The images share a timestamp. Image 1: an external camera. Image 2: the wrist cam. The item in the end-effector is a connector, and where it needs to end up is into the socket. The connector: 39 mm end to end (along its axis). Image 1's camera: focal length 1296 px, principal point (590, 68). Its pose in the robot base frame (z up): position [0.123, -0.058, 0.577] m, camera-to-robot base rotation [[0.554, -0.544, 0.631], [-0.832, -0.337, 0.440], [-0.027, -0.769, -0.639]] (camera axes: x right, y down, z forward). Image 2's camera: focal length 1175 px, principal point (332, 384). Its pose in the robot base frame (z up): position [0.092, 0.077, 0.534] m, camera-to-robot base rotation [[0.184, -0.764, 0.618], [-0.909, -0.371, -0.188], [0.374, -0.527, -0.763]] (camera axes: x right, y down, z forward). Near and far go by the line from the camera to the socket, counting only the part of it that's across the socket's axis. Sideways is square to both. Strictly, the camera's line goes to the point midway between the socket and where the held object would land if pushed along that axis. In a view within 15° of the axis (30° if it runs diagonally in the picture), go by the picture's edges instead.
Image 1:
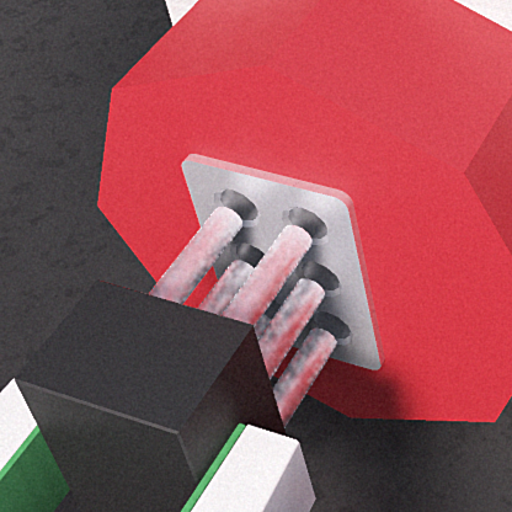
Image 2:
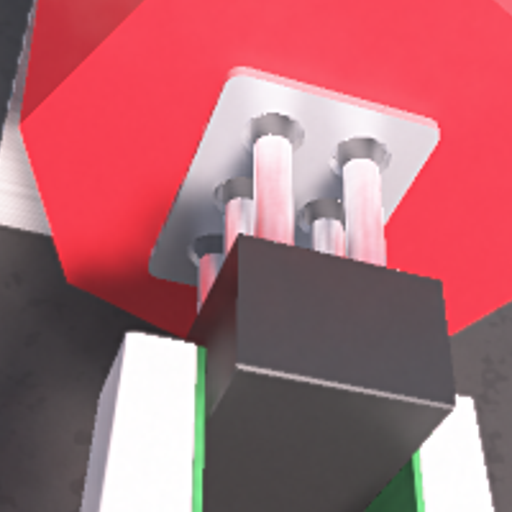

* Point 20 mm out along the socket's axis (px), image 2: (287, 326)
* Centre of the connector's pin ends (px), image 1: (277, 279)
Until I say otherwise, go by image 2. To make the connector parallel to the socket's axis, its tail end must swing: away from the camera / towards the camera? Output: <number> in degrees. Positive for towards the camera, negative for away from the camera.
0
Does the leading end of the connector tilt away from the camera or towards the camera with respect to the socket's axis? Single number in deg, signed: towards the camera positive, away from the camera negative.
0
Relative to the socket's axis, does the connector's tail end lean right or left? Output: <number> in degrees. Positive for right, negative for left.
0
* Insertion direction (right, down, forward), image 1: [0.34, -0.61, 0.72]
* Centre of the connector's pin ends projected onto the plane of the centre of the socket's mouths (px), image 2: (284, 207)
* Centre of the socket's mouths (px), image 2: (285, 207)
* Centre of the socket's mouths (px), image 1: (285, 269)
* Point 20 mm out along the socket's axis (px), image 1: (215, 368)
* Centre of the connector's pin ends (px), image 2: (284, 219)
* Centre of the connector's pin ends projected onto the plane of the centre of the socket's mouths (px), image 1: (284, 269)
